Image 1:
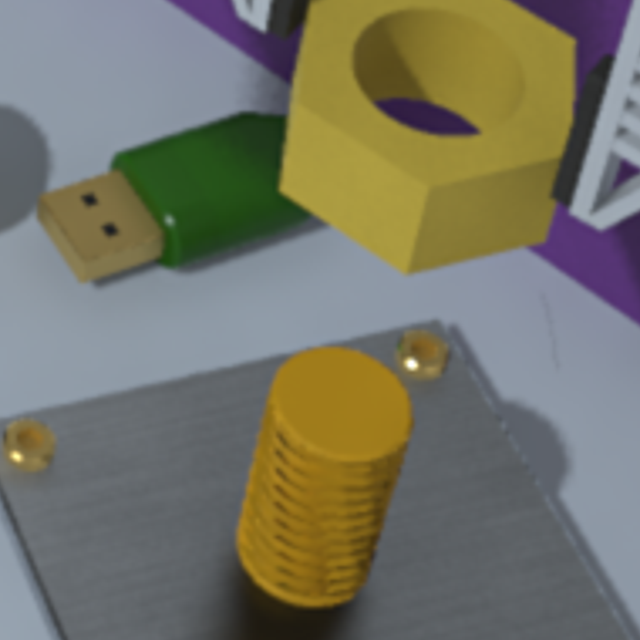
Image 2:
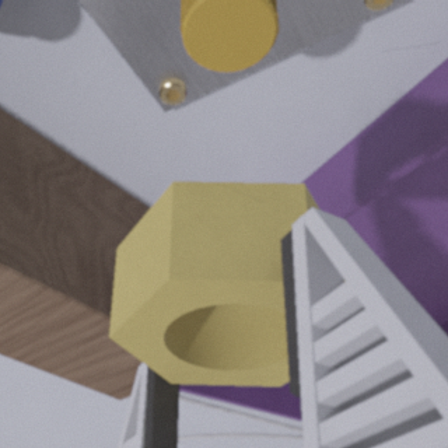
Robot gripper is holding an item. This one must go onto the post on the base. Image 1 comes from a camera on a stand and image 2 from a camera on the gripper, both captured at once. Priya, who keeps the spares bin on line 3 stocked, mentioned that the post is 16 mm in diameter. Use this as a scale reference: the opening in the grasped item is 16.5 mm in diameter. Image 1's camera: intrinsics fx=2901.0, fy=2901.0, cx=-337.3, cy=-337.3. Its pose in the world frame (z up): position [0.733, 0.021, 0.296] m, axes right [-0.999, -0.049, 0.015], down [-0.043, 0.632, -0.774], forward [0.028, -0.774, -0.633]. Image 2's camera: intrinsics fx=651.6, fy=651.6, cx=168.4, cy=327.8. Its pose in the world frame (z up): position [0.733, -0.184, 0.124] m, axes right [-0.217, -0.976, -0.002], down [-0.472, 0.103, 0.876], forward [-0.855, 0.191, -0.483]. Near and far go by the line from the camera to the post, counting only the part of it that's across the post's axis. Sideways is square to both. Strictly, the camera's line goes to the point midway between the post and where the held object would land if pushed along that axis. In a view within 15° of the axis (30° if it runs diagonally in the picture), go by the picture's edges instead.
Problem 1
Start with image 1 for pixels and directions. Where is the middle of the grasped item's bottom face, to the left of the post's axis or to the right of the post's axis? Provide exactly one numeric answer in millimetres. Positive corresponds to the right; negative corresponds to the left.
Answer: 0.8

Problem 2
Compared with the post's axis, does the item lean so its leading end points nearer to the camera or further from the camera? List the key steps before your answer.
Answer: If it were straight, the item would be seen about 43° from end-on
It's seen about 41° from end-on
Its back end leans 43 - 41 = 2° nearer to the camera, so its leading end points further from the camera
So: further

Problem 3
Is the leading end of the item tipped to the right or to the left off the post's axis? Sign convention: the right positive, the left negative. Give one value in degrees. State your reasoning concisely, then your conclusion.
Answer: Leading end at (415, 161)
10 mm back along its center line: (431, 95)
If it were straight, that would be at (433, 93)
The difference has a component of 1.1 px to the left
At about 10.63 px/mm, that's 1.1 / 10.63 = 0.1 mm
Its back end leans asin(0.1 / 10) = 1° that way, so its leading end points to the right
So: 1

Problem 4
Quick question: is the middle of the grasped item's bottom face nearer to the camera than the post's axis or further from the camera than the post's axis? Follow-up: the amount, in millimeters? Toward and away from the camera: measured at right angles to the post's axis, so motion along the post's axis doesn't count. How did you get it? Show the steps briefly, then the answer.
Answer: Image 1: leading end at (415, 161), post at (342, 400)
Image 2: leading end at (230, 248), post at (229, 34)
Let g be the gap along the axis, d the offset away from image 1's camera, and s the offset to the right in image 1
s ≈ 0.8 mm
In image 1 it looks 24.7 mm out along the axis: 0.62 g + 0.78 d = 24.7
In image 2 it looks -1.7 mm across the axis (right is positive): 0.97 d - 0.25 s = -1.7
Solving: g = 41.8 mm, d = -1.5 mm
So: nearer, 1.5 mm

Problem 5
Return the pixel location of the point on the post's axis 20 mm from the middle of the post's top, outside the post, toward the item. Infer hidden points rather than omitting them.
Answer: (373, 284)

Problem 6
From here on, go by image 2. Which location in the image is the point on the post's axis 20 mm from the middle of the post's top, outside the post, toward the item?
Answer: (235, 125)

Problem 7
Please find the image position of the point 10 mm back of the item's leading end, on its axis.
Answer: (231, 314)

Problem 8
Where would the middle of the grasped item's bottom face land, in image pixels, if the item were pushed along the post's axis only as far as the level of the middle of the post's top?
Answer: (219, 37)

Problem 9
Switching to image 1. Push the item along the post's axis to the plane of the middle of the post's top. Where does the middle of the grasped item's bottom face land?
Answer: (347, 413)

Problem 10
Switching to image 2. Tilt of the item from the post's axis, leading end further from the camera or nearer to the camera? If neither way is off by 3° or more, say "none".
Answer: none

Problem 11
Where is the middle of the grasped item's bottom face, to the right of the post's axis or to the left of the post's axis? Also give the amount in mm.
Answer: left, 1.7 mm
